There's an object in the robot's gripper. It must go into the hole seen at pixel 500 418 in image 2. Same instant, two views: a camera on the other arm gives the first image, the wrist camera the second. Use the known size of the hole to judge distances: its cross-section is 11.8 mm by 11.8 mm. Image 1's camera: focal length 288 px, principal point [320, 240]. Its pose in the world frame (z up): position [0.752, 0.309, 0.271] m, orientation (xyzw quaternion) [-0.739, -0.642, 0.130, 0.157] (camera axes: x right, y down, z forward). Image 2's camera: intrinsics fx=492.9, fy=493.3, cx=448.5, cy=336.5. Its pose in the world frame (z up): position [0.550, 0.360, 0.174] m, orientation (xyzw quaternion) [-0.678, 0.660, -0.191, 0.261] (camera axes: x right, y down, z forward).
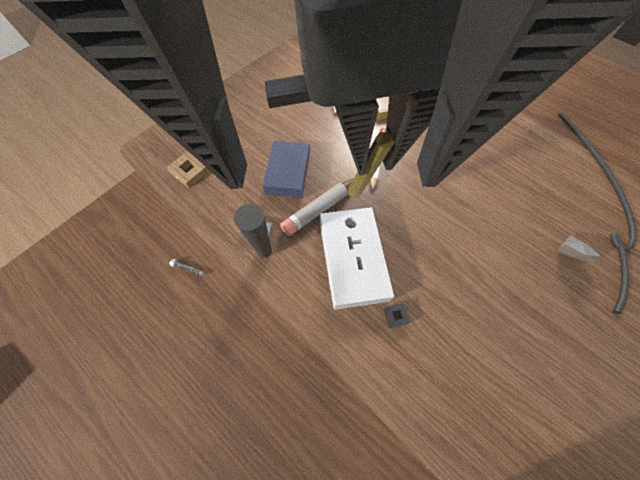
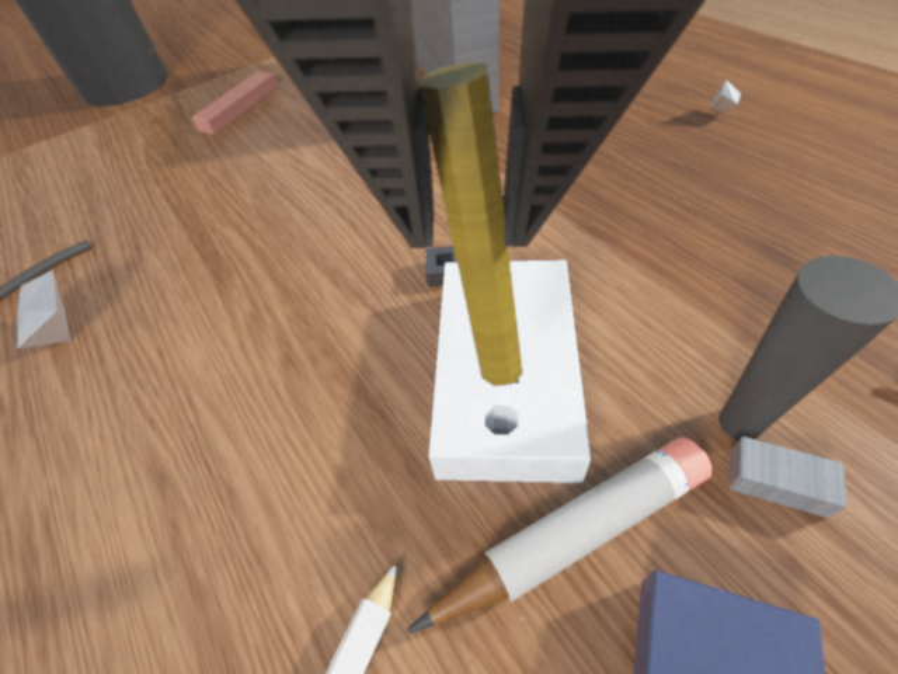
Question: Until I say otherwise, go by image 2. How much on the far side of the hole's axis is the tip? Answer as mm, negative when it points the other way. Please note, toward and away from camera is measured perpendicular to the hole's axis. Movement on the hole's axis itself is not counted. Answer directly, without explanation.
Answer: -7.7

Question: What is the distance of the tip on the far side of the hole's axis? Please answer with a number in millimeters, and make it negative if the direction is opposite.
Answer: -7.7

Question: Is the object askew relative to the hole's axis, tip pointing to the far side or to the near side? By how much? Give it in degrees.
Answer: 8 deg to the near side

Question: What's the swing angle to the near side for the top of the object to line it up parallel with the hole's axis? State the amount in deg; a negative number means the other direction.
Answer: 8

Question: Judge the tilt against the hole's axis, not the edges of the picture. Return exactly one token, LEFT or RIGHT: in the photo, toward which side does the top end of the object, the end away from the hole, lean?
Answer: LEFT

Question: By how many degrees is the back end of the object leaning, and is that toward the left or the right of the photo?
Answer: 6°, toward the left.
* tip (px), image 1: [354, 192]
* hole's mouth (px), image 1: [351, 222]
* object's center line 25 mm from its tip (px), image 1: [362, 178]
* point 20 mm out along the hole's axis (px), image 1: [353, 212]
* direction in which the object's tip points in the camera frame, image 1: [-0.14, 0.27, 0.95]
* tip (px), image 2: [501, 369]
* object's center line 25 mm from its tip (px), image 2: [490, 298]
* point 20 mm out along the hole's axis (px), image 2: [500, 388]
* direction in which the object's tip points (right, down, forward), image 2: [0.18, 0.71, 0.68]
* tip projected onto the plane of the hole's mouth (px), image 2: [501, 439]
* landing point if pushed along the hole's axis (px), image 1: [349, 215]
